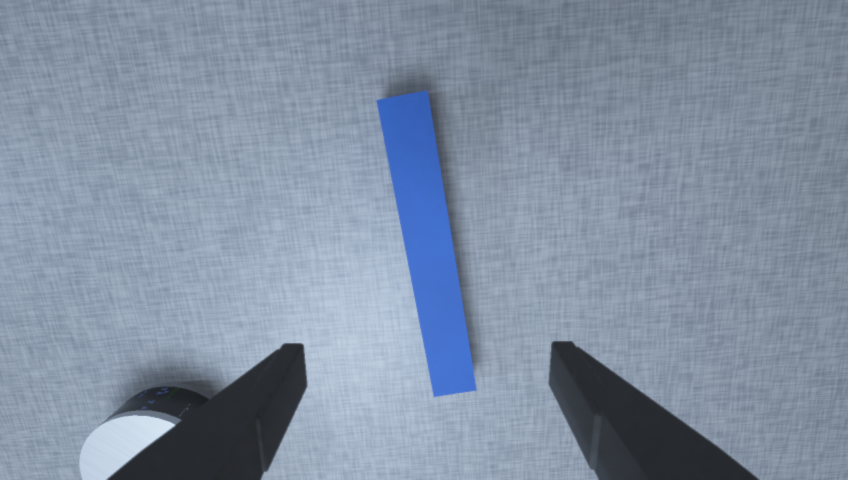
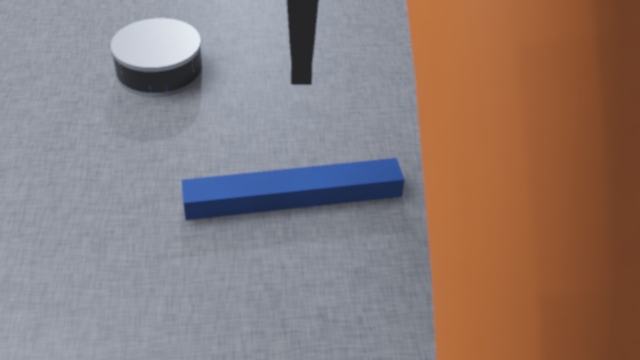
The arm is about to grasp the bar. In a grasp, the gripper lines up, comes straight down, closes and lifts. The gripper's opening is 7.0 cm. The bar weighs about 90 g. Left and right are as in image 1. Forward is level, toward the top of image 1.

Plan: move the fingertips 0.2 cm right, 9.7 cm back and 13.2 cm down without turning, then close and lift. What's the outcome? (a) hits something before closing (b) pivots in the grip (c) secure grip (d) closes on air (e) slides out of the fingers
c

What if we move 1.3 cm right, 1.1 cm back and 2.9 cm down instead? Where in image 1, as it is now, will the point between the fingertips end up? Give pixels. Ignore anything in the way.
(464, 348)

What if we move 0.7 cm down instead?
(427, 351)

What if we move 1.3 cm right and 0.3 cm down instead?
(470, 358)

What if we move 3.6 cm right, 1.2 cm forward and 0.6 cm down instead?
(548, 315)
